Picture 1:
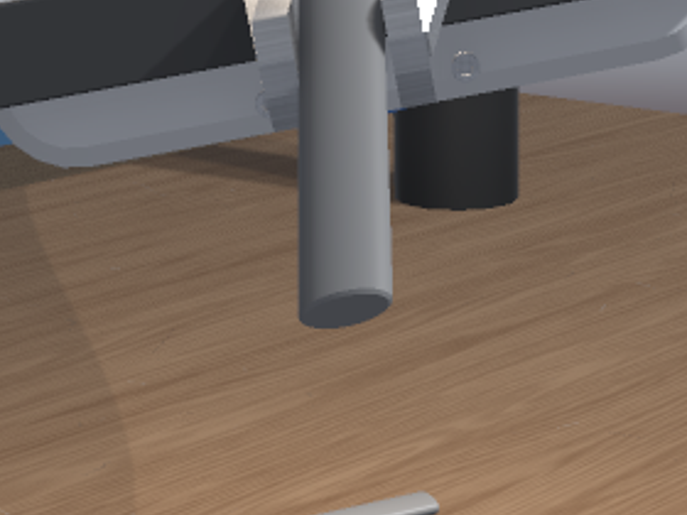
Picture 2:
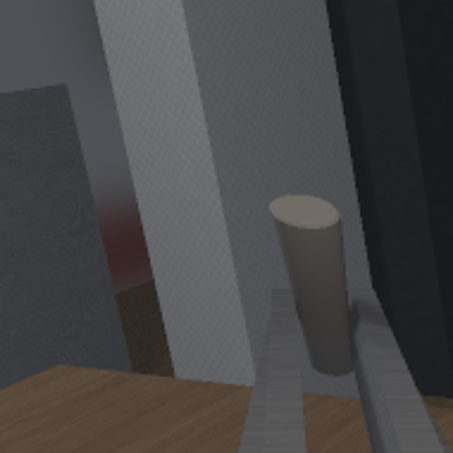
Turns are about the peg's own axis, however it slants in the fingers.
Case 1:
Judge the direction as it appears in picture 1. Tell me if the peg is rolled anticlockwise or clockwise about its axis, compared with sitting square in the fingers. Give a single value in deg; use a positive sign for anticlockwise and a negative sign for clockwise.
12
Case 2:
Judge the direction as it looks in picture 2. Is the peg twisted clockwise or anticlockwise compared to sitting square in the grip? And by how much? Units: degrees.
clockwise, 12 deg
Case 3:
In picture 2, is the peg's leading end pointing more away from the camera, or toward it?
away
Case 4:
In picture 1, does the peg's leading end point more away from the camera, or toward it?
toward
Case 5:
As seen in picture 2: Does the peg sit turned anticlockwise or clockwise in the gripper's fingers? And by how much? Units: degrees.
clockwise, 12 deg
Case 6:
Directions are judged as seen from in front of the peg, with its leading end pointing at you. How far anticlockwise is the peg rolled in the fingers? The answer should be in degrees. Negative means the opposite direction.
12
